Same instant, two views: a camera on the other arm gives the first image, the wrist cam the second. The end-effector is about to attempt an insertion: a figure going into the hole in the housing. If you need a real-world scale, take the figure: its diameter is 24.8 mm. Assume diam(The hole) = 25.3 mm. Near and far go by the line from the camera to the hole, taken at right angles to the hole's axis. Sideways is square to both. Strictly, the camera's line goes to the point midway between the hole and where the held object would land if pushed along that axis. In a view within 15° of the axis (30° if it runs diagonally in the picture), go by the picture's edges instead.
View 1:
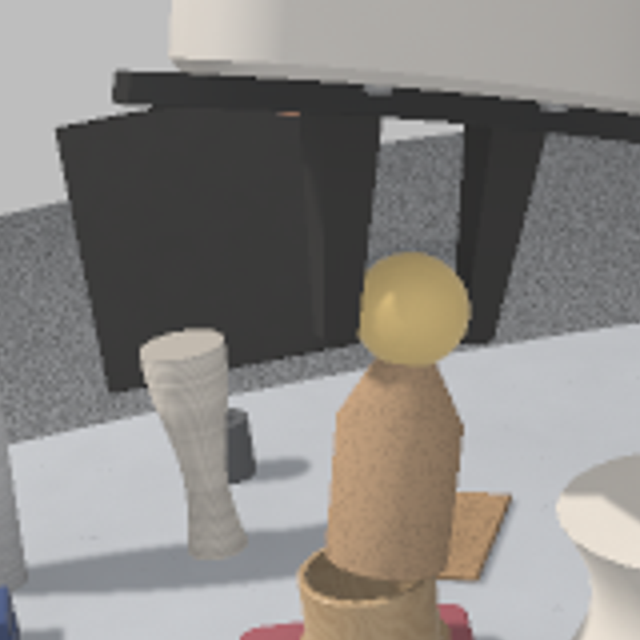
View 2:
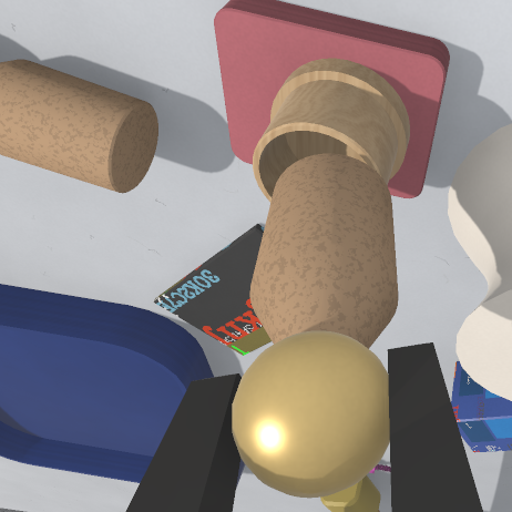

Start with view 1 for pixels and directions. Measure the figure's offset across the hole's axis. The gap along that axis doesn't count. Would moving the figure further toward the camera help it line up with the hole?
No
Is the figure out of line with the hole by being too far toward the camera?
Yes
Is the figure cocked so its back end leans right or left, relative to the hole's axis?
Right
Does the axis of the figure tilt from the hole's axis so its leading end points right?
No
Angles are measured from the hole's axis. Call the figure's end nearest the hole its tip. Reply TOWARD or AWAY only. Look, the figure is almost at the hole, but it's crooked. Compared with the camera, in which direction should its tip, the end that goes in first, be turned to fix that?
AWAY
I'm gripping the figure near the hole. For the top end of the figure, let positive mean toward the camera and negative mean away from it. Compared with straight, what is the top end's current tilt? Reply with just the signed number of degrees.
-8
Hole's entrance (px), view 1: (366, 568)
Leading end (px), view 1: (386, 559)
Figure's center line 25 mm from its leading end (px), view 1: (398, 440)
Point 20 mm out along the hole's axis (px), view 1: (355, 481)
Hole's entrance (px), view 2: (318, 183)
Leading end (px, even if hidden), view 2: (333, 204)
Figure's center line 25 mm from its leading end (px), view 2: (327, 284)
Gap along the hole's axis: 3.0 mm
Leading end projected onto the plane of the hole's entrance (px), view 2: (337, 196)
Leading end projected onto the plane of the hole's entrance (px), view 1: (387, 571)
